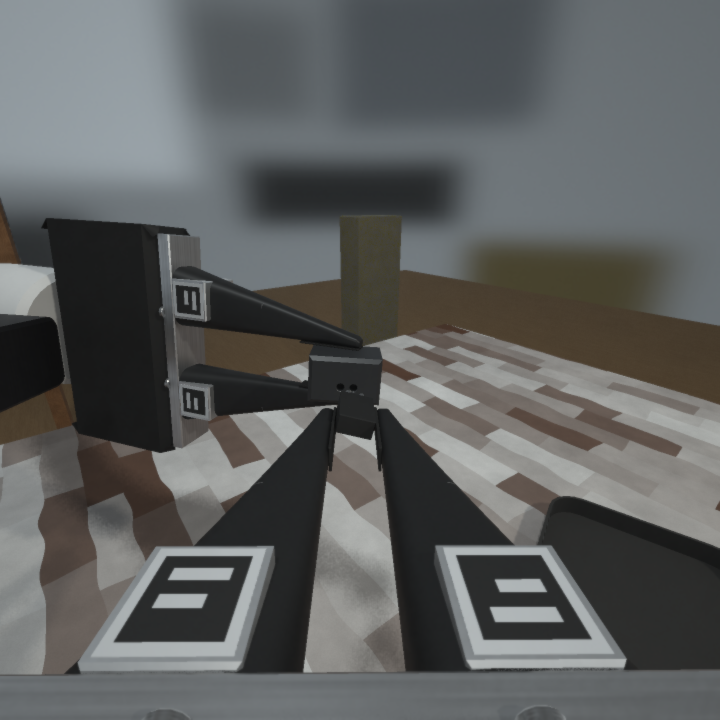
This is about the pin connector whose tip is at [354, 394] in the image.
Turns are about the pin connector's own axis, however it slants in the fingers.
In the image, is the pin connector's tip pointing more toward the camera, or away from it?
away

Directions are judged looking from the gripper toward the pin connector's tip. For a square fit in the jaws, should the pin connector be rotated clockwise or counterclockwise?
counterclockwise

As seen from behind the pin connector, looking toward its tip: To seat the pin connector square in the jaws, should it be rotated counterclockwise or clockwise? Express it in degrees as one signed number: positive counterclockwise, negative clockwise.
14

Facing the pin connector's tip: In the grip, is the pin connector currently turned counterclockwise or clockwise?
counterclockwise

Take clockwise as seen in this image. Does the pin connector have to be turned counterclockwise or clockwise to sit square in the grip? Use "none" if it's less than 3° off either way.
counterclockwise
